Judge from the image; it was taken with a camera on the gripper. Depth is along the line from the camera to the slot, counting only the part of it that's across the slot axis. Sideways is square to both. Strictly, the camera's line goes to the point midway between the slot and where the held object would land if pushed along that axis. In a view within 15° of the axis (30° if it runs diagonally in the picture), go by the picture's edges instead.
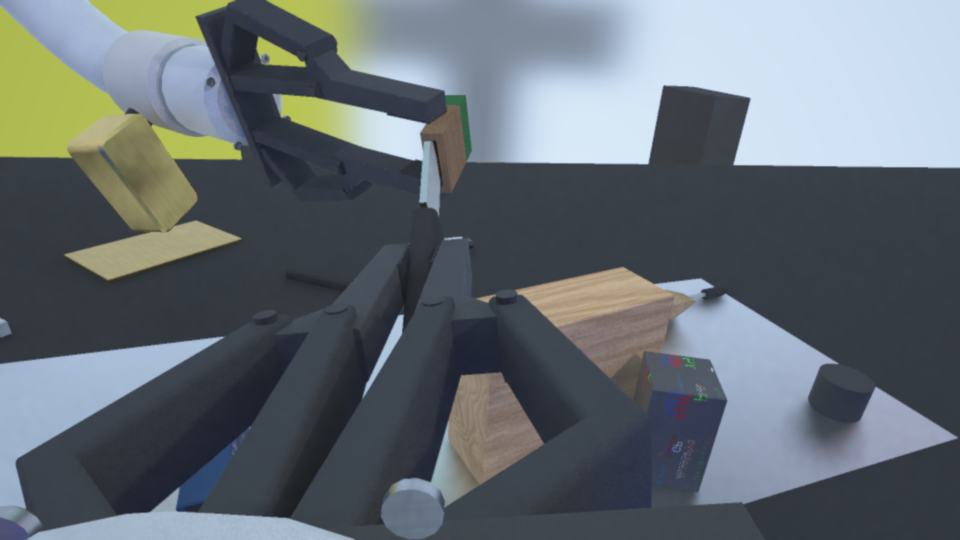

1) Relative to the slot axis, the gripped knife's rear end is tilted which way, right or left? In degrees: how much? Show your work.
Tip at (433, 150)
50 mm back along its center line: (428, 242)
If it were straight, that would be at (387, 225)
The difference has a component of 43.6 px right
At about 3.13 px/mm, that's 43.6 / 3.13 = 13.9 mm
Its rear end leans asin(13.9 / 50) = 16° that way, so its tip points left
So: 16° right
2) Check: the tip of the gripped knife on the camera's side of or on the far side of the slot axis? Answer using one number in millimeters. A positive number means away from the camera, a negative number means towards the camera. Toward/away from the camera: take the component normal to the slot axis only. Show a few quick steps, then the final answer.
Tip at (433, 150), slot at (436, 164)
Gap along the axis ≈ 0.9 mm
Pushed straight in, it lands at (433, 149)
Its miss has a component of 11.6 px towards the camera
Scale that way ≈ 2.1 px/mm
Offset = 11.6 / 2.1 = 5.5 mm
So: -5.5
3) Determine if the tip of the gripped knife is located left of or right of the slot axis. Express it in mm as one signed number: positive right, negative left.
-3.8
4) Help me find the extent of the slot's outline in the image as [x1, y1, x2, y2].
[428, 140, 443, 186]
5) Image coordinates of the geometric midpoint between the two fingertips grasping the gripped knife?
(428, 260)
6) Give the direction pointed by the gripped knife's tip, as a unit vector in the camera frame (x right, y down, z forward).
[-0.03, -0.76, 0.65]
